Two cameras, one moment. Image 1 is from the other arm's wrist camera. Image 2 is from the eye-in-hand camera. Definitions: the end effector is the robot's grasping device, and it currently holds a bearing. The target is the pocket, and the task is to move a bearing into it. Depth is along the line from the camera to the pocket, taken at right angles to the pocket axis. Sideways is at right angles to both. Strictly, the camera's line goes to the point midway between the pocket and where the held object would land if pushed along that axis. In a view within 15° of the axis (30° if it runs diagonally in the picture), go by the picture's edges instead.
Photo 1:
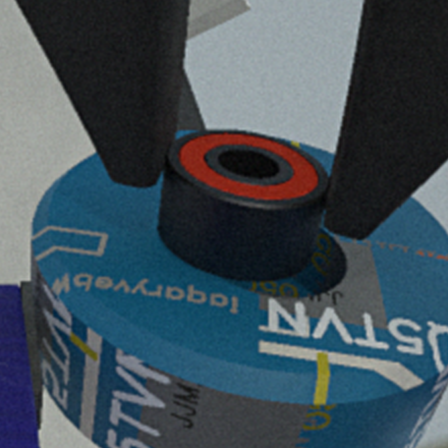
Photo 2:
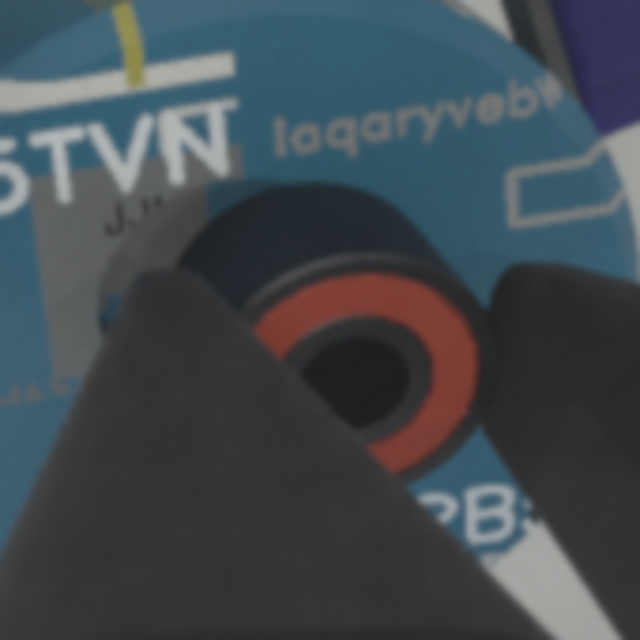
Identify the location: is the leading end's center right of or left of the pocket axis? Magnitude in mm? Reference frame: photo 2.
right, 4 mm
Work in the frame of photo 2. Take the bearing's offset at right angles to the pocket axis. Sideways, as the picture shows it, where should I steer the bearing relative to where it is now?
Further left
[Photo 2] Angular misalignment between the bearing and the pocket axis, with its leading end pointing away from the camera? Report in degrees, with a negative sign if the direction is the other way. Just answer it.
-1
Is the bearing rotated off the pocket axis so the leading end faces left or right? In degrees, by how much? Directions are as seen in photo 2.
right, 1°
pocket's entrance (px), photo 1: (270, 248)
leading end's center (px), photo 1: (235, 234)
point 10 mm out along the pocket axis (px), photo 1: (284, 177)
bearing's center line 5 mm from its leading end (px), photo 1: (242, 199)
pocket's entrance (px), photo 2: (233, 300)
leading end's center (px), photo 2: (299, 301)
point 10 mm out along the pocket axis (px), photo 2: (282, 379)
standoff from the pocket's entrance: 1 mm
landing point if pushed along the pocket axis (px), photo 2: (294, 295)
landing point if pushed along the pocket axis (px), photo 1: (234, 240)
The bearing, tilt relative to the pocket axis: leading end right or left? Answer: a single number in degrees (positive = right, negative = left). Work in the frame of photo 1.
0
